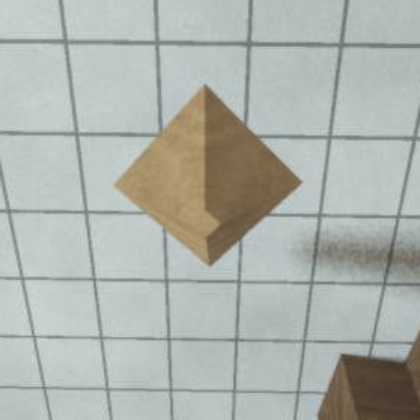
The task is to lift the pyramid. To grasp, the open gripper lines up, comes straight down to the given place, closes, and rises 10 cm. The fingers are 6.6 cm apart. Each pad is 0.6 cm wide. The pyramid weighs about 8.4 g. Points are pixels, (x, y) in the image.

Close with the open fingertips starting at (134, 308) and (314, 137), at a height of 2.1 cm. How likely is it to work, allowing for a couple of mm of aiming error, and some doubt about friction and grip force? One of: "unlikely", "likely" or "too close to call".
too close to call
